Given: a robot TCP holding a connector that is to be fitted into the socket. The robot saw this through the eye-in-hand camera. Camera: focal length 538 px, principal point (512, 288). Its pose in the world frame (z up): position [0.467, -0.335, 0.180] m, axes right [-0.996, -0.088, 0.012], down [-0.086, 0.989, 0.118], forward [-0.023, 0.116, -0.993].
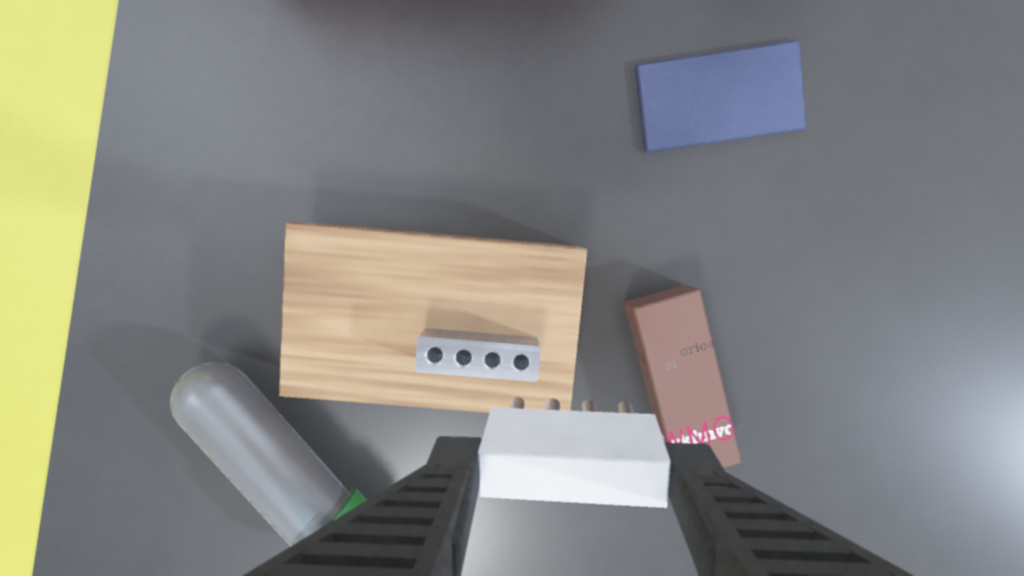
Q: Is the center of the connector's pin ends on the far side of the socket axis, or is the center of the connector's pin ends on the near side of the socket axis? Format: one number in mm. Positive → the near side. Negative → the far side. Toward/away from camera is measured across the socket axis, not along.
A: -5.6

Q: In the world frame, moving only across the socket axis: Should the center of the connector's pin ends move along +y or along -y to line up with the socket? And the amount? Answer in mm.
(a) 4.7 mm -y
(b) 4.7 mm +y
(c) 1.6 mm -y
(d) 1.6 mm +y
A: c

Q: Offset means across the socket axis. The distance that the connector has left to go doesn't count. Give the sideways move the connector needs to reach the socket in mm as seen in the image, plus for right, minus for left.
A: -21.9 mm

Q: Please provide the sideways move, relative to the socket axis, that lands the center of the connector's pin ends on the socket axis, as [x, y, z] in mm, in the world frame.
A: [22.6, -1.6, 0.0]

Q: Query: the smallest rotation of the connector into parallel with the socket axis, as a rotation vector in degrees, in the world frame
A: [8, -6, 0]

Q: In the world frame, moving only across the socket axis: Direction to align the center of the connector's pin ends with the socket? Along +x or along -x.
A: +x

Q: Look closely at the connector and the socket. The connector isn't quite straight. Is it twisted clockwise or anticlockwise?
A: anticlockwise

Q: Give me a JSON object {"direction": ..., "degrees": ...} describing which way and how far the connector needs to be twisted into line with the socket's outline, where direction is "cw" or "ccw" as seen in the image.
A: {"direction": "cw", "degrees": 5}

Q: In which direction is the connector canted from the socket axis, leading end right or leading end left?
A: Right

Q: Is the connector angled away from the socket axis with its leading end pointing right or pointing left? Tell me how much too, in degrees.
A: Right, 7 degrees

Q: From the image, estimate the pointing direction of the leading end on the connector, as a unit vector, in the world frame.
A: [-0.10, -0.15, -0.98]

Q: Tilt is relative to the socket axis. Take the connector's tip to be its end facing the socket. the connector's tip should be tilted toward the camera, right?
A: no

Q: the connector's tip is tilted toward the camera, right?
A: yes

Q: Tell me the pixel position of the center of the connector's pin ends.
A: (570, 405)

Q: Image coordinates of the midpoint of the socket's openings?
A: (478, 359)

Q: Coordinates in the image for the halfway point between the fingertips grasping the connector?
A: (570, 455)

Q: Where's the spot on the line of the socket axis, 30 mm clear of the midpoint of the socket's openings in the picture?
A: (471, 393)

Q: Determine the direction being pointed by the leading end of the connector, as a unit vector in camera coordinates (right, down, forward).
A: [0.10, -0.25, 0.96]

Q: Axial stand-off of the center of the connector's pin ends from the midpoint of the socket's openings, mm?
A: Hard to tell from nearly end-on: about 16 to 32 mm. A look from the side would help.

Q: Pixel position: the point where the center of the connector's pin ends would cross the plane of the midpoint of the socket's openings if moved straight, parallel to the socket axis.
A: (558, 371)
